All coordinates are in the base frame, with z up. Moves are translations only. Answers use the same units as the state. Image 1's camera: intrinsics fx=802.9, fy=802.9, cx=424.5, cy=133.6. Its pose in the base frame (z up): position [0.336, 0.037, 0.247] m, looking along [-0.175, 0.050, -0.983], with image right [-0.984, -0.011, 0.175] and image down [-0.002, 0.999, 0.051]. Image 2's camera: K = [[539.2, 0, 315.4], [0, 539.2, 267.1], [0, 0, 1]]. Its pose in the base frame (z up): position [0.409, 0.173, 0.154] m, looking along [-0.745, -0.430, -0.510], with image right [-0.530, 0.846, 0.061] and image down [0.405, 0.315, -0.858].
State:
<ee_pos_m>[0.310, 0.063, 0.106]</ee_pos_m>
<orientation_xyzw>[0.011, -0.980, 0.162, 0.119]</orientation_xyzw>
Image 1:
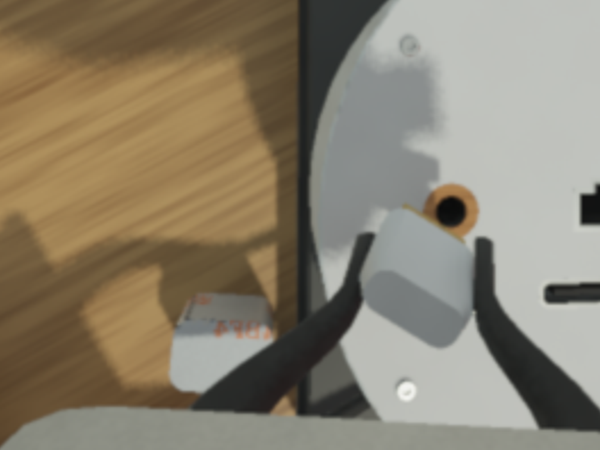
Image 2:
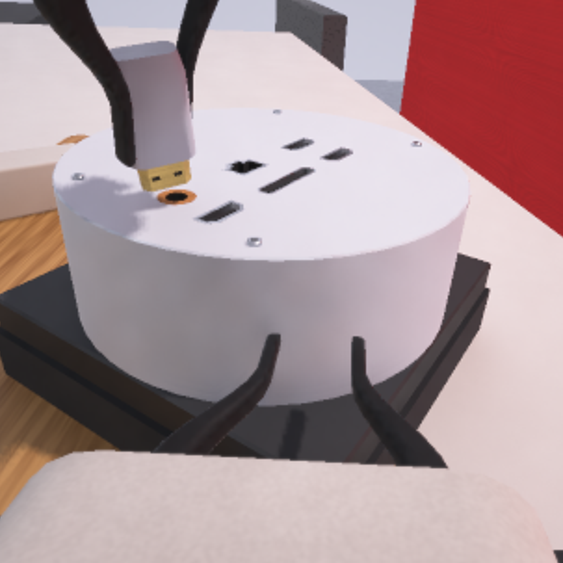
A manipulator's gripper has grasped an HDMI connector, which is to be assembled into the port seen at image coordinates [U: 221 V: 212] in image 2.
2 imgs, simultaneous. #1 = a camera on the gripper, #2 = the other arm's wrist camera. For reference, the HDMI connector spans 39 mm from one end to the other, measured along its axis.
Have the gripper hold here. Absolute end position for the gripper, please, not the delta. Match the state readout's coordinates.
[0.310, 0.063, 0.106]
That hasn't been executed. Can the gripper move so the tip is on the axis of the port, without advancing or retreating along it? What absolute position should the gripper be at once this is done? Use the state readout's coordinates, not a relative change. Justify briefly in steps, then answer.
Now at [0.310, 0.063, 0.106]
Move by [-0.006, 0.015, 0.000]
x: 0.310 - 0.006 = 0.304
y: 0.063 + 0.015 = 0.078
z: 0.106 + 0.000 = 0.106
Answer: [0.304, 0.078, 0.106]
